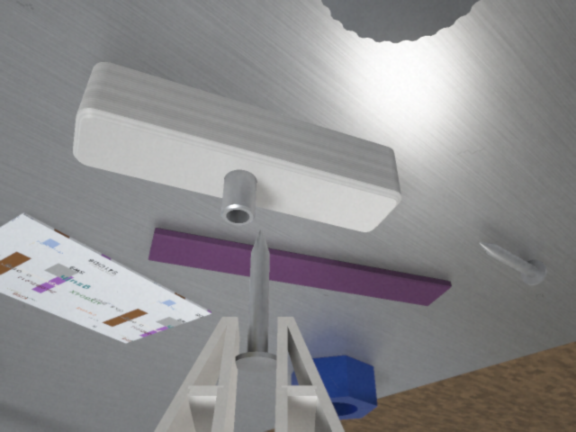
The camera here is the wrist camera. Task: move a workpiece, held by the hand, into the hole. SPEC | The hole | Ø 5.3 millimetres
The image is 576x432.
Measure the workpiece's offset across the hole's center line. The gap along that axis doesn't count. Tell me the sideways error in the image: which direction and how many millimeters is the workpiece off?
Right, 5 mm
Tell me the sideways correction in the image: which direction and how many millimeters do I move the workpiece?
Left, 5 mm
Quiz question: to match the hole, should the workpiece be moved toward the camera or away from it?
Toward it
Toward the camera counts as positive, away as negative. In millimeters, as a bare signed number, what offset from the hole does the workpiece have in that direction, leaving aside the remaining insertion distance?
-3
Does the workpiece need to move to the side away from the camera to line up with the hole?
No
